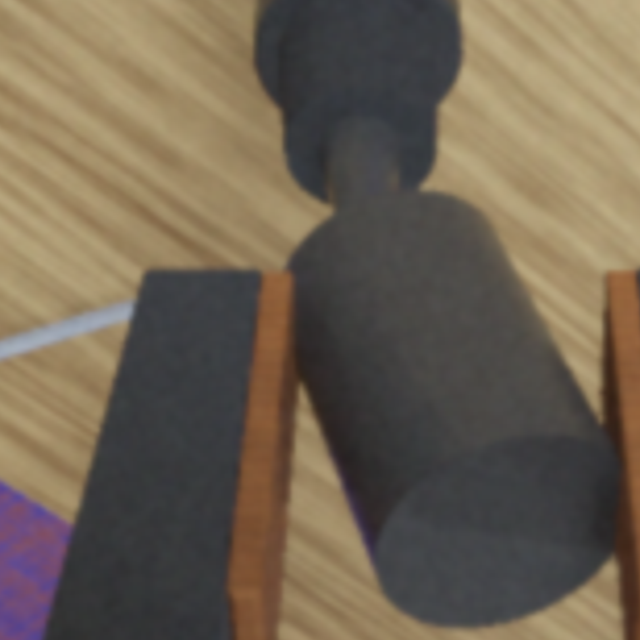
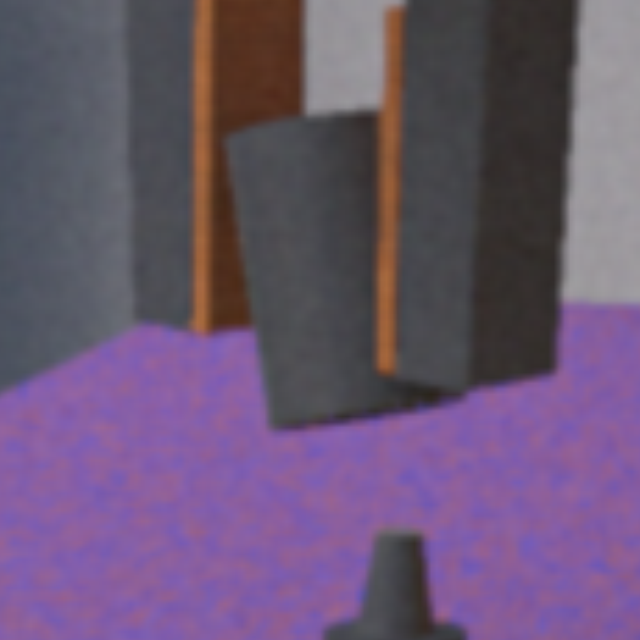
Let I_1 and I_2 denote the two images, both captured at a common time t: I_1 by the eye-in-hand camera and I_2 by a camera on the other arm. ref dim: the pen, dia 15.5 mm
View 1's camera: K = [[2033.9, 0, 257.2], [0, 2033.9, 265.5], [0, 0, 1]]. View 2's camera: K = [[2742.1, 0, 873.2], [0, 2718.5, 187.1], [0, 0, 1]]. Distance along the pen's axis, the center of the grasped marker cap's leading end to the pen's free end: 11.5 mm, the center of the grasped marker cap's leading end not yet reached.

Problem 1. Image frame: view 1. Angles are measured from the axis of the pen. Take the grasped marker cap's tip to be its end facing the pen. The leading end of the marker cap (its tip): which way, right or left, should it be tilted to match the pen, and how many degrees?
Right, 15°
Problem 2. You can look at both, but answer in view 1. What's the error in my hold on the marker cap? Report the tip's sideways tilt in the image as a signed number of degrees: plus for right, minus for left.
-15°
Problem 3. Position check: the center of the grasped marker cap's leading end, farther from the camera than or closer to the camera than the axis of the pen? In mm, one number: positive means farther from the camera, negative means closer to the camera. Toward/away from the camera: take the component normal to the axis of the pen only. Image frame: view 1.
-2.7
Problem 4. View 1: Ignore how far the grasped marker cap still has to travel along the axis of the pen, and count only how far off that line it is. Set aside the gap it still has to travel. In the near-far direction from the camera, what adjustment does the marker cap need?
Move it farther from the camera.
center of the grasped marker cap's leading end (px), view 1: (389, 282)
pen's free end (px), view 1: (362, 220)
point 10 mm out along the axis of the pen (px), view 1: (364, 296)
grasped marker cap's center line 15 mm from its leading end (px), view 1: (445, 405)
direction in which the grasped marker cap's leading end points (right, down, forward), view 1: [-0.24, -0.61, 0.75]
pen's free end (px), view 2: (399, 531)
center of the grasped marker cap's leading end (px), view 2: (369, 415)
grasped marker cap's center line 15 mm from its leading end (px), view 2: (346, 265)
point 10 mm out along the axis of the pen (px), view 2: (403, 431)
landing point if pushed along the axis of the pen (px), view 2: (365, 531)
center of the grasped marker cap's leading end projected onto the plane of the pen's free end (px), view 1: (385, 195)
